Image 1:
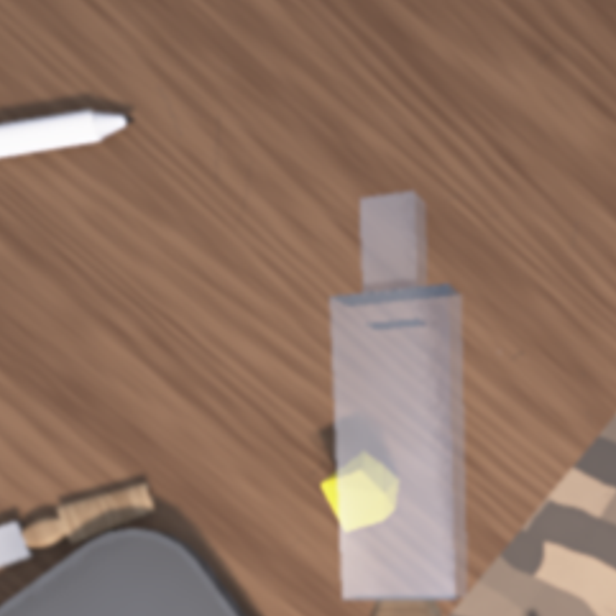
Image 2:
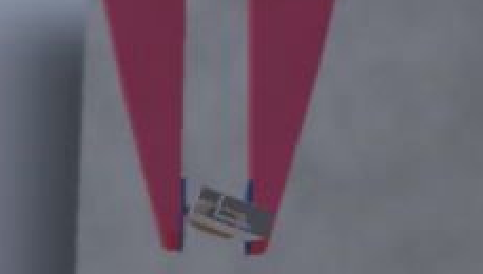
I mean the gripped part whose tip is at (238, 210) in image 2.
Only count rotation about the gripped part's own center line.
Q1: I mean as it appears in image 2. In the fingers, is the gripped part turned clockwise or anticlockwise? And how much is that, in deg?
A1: 19° clockwise
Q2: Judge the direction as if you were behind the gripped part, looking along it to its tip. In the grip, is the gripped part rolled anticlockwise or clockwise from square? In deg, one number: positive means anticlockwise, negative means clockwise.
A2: 19
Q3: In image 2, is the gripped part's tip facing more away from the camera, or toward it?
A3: toward
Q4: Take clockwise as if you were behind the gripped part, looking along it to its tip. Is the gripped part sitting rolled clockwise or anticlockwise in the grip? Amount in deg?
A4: 19° anticlockwise
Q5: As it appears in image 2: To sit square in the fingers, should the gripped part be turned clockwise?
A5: no
